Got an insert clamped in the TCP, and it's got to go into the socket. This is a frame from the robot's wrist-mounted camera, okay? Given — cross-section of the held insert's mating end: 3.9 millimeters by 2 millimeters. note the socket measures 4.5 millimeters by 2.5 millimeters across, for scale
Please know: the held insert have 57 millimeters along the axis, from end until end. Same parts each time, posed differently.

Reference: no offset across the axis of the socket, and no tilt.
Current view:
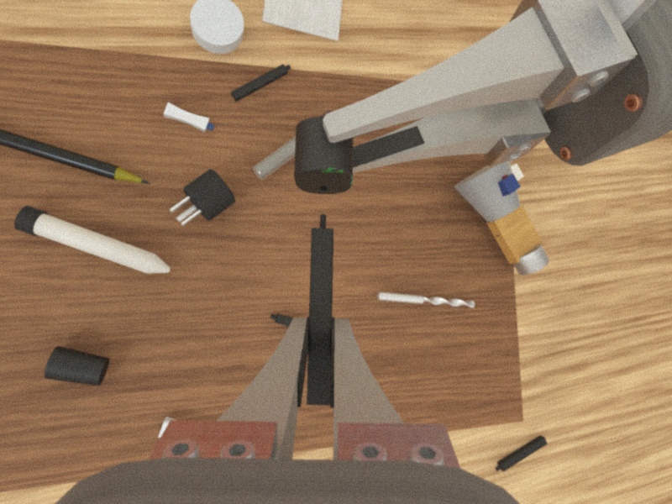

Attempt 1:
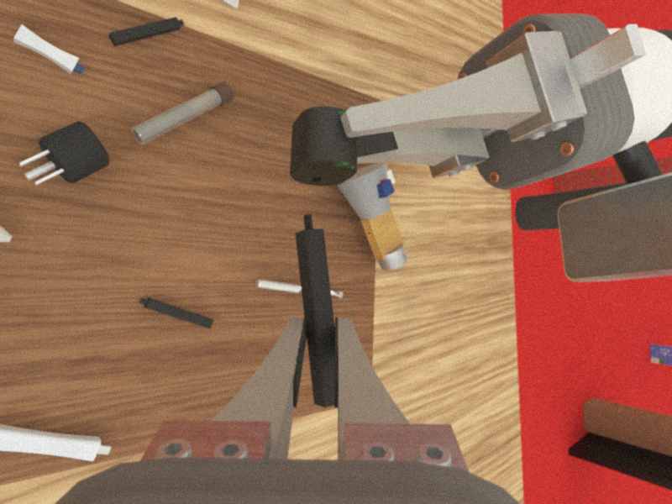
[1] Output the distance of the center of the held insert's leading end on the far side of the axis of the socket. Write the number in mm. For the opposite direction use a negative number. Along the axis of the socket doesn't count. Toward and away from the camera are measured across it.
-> 1
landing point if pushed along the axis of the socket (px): (308, 180)
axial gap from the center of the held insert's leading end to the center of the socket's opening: 11 mm

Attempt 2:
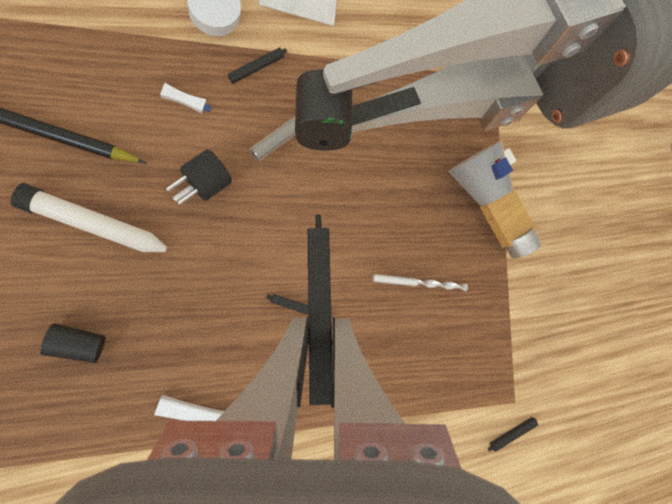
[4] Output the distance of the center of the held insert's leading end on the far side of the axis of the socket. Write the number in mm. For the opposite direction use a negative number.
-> 0
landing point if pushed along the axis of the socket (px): (320, 142)
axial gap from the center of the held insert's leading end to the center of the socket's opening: 25 mm

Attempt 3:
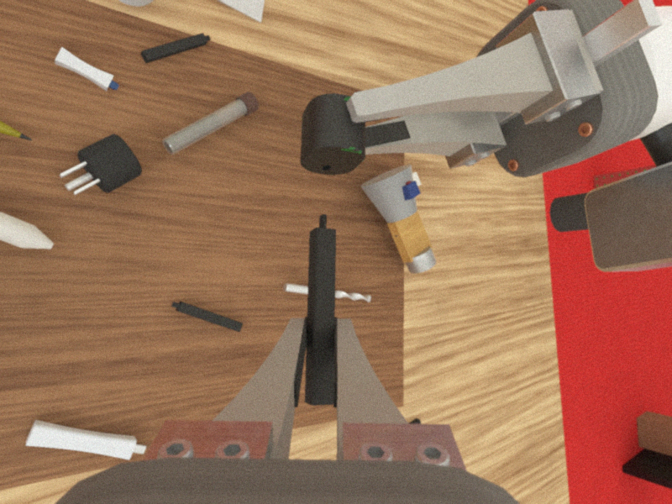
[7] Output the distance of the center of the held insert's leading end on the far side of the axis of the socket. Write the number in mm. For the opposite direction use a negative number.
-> 3
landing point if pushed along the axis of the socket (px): (324, 171)
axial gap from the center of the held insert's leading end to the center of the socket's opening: 15 mm

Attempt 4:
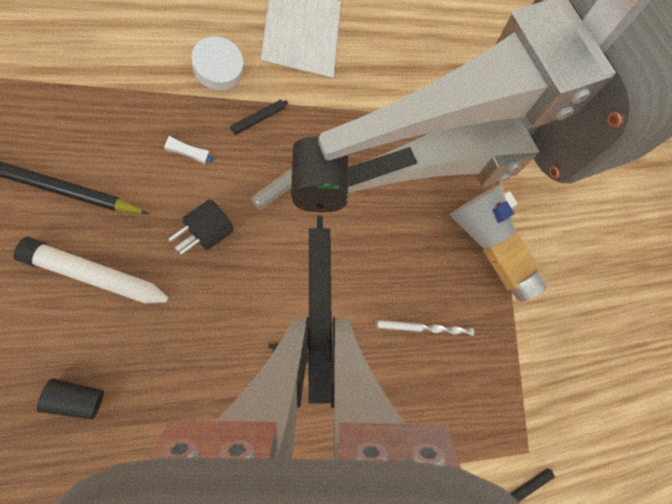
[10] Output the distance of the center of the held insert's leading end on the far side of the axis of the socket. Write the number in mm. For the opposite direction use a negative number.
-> -1
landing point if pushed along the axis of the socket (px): (320, 204)
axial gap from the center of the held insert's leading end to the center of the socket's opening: 4 mm

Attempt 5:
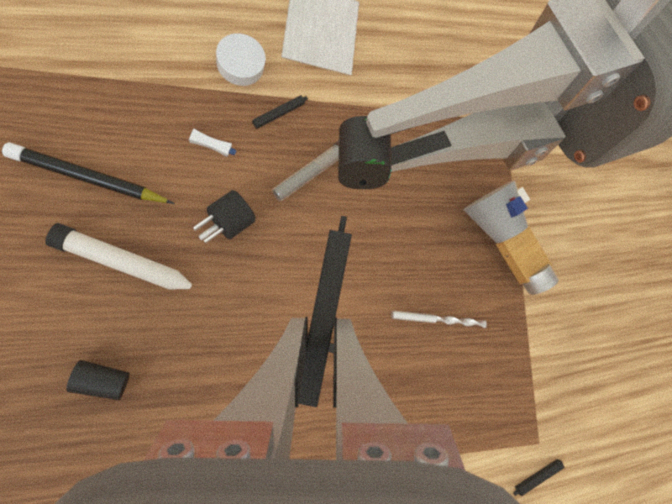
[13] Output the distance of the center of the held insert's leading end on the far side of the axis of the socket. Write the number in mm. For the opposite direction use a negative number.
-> -16
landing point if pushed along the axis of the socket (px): (344, 160)
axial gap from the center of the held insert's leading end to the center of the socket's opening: 19 mm

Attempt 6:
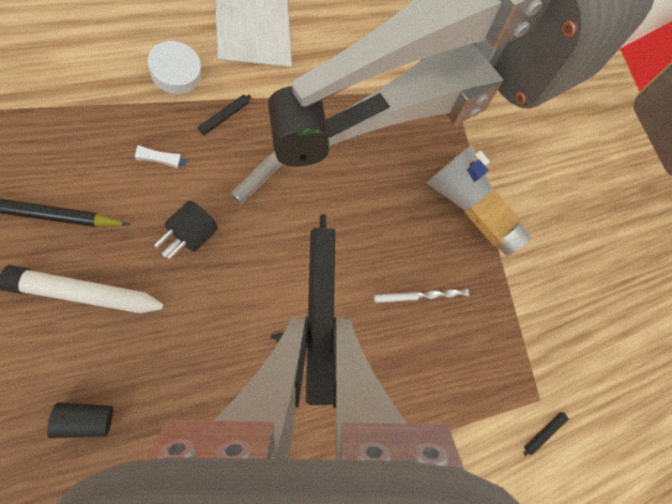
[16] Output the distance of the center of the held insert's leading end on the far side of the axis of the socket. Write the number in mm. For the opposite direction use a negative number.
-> -2
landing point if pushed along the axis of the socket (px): (312, 154)
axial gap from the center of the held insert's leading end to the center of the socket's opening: 22 mm
